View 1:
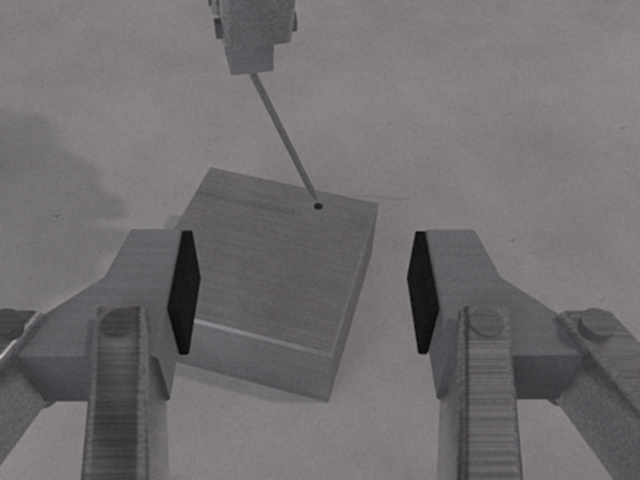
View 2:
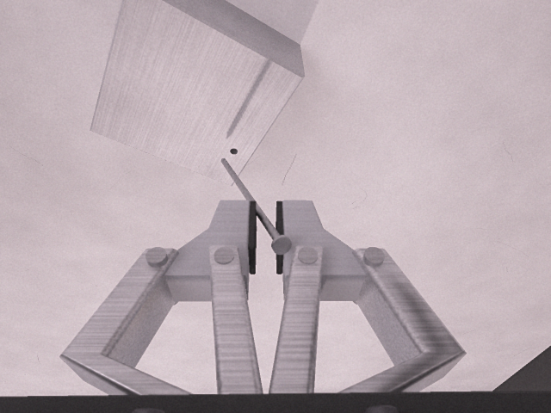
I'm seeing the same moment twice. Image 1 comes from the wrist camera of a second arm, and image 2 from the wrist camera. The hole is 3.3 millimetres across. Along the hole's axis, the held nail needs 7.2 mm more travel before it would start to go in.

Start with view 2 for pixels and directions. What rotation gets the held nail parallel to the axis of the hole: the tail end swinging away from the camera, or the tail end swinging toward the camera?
away

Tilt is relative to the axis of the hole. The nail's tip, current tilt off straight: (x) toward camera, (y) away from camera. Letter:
y

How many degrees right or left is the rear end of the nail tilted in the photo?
14° right.

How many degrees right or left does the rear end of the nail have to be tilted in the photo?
14° left.

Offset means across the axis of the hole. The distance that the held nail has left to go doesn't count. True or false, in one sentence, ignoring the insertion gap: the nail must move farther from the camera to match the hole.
True, it must move farther from the camera.

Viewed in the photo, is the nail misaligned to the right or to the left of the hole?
Left

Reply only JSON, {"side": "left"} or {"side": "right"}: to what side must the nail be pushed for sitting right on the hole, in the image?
{"side": "right"}
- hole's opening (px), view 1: [318, 206]
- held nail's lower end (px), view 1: [316, 200]
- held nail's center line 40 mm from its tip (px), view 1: [262, 92]
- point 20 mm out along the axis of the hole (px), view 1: [320, 161]
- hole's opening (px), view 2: [233, 151]
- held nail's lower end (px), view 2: [222, 158]
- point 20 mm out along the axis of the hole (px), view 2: [230, 183]
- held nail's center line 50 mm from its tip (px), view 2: [255, 207]
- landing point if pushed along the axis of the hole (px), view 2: [223, 147]
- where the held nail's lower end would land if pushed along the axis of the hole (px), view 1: [315, 215]

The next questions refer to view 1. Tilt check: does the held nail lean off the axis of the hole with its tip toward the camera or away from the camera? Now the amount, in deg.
toward, 13°
